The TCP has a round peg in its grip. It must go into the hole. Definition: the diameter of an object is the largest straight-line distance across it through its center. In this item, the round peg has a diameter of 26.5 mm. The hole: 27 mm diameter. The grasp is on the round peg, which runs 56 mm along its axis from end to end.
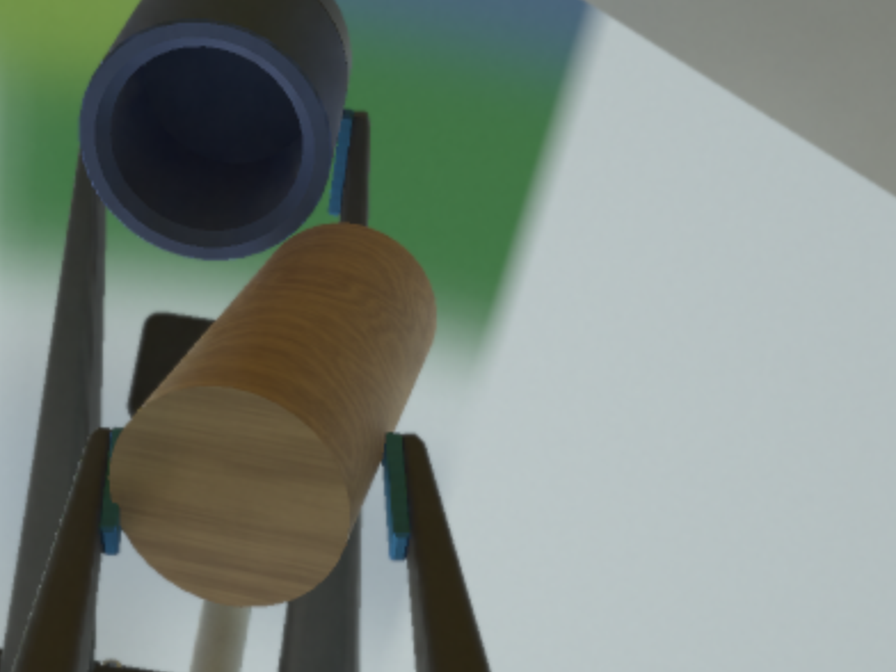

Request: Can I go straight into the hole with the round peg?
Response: Not yet. Tilt the round peg's back end 10° right and 8° to the far side, pivoting on its tip. Shift the round peg 2.50 cm left and 1.68 cm to the near side. Then slide it straight in.
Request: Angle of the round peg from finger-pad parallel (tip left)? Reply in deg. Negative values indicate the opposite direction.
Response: -16
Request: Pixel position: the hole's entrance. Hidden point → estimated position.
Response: (203, 148)
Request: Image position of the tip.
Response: (344, 313)
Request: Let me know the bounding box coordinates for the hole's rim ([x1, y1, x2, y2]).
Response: [107, 51, 301, 236]
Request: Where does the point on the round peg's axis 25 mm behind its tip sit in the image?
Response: (300, 383)
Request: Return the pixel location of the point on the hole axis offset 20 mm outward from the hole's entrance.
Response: (175, 216)
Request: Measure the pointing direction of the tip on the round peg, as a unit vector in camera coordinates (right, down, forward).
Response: [0.30, -0.45, 0.84]
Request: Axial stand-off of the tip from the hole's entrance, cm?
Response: 0.42 cm
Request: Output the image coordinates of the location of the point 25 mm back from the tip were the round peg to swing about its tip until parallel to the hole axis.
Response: (327, 416)
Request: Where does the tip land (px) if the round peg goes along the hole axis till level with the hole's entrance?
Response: (346, 297)
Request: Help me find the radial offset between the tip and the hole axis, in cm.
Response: 3.01
